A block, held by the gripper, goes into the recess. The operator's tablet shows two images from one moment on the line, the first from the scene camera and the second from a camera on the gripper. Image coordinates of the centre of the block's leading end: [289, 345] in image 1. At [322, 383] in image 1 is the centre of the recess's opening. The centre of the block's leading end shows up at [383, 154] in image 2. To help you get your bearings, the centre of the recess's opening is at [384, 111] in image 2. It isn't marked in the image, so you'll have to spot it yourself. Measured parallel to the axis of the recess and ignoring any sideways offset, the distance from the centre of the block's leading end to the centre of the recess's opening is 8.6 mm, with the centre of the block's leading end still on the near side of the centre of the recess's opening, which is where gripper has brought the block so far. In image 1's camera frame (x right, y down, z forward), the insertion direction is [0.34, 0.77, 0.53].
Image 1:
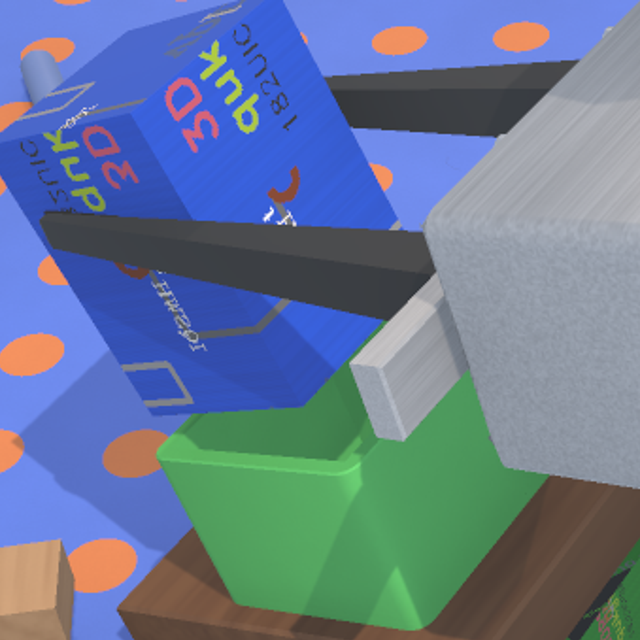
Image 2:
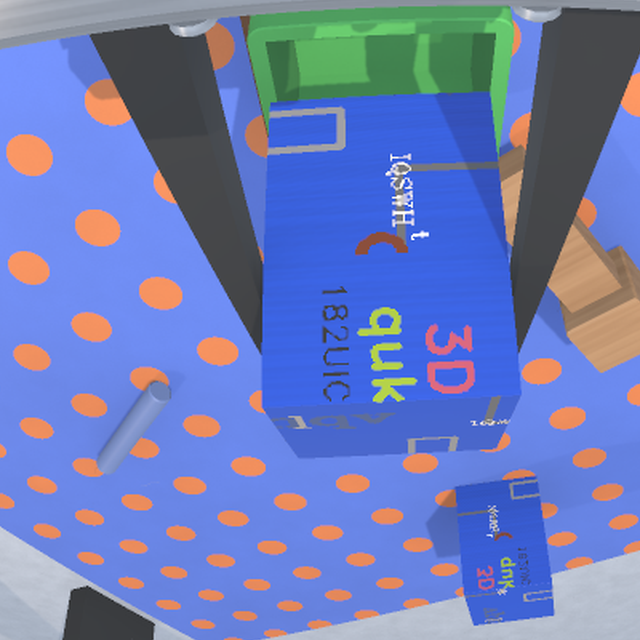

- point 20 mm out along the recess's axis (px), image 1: [283, 298]
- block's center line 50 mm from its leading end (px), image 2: [392, 371]
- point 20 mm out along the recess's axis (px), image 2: [385, 182]
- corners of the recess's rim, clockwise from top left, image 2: [265, 42], [496, 32], [481, 171], [293, 178]
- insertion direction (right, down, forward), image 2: [-0.05, -0.92, 0.38]
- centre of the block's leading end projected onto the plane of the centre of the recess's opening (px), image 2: [383, 125]
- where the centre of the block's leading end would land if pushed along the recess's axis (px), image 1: [305, 380]

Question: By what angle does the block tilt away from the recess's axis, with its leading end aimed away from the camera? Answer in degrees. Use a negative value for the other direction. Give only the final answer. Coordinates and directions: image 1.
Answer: -4.4

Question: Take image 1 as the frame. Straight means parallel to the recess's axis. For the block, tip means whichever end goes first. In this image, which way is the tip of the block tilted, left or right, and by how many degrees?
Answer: Right, 4.4 degrees

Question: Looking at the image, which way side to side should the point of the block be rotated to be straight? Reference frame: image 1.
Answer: Left

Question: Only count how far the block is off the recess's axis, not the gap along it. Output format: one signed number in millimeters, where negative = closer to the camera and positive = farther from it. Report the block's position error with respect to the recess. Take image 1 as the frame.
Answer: 3.9

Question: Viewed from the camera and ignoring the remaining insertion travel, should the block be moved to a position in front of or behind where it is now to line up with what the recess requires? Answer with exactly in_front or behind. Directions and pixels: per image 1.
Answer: in_front

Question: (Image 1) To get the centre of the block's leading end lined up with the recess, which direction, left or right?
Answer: right

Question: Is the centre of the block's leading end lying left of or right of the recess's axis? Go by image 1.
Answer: left

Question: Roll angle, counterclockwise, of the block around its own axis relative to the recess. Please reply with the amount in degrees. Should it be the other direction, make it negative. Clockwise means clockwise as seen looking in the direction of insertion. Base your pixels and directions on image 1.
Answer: 0.0
